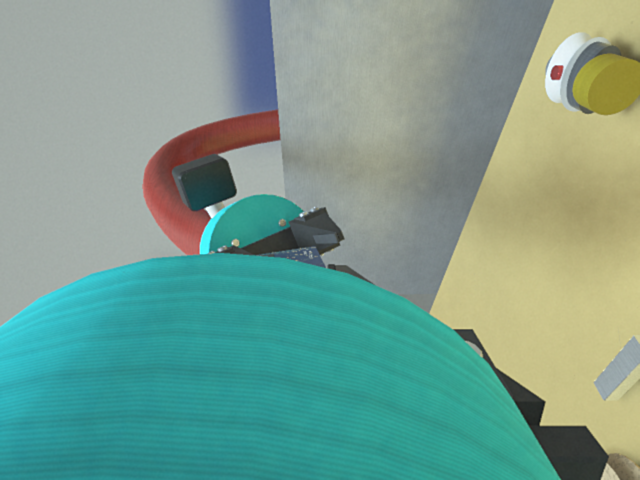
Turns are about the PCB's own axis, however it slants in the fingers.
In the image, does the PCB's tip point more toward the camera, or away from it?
away
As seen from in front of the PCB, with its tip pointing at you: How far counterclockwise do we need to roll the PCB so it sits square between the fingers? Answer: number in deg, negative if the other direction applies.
+8
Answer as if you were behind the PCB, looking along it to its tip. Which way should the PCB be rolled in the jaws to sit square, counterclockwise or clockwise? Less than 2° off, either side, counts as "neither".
clockwise
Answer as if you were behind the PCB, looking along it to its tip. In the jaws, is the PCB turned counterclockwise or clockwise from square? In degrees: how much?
counterclockwise, 8°
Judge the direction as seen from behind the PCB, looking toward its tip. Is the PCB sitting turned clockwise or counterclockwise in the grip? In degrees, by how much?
counterclockwise, 8°
